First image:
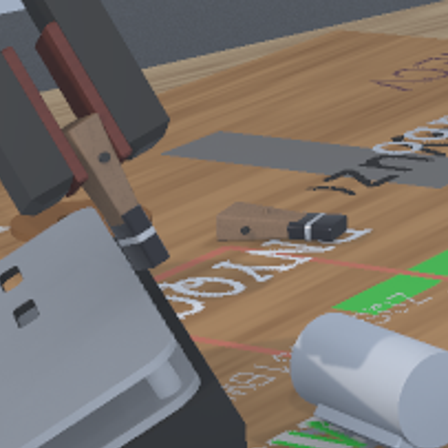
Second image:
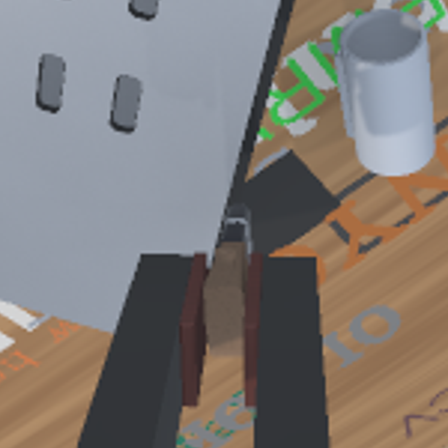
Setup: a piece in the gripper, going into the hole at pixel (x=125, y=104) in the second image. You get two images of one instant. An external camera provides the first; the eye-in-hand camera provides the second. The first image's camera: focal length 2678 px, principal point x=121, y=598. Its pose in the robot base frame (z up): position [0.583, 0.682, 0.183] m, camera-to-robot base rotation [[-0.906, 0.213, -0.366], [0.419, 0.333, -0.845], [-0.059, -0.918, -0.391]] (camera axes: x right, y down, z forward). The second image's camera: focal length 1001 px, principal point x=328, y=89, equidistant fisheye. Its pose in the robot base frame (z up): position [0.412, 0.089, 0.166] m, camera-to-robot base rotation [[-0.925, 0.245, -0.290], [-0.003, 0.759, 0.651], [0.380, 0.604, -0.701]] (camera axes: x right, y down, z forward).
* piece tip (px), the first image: x=153, y=263
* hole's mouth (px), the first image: x=25, y=313
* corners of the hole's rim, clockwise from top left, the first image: x=12, y=310, x=31, y=298, x=39, y=316, x=20, y=328
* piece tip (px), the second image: x=240, y=230
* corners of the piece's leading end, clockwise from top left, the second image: x=227, y=205, x=248, y=204, x=253, y=255, x=233, y=255
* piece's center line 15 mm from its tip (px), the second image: x=233, y=273
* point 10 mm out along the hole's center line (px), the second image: x=111, y=136
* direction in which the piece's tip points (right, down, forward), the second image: [0.01, -0.40, 0.92]
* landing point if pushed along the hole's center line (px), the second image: x=241, y=226
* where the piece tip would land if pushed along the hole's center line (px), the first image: x=156, y=268

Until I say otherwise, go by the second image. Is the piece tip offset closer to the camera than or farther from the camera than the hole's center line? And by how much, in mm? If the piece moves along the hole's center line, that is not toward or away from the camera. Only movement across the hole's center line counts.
19.1 mm farther

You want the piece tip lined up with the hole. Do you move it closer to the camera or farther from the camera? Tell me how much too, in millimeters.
19.1 mm closer

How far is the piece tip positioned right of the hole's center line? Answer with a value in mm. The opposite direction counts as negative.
+28.0

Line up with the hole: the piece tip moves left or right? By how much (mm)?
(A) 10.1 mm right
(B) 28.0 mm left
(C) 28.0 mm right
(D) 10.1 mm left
B

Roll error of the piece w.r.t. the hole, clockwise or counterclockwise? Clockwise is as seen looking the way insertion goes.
counterclockwise

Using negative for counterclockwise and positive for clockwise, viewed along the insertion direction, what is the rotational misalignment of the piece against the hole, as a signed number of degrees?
-18°

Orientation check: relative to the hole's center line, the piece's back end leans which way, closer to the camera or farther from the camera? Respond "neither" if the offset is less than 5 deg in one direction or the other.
closer

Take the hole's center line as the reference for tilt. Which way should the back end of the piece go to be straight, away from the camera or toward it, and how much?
Away from the camera, 11 degrees.

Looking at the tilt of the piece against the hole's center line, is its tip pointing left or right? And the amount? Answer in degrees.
1 deg left
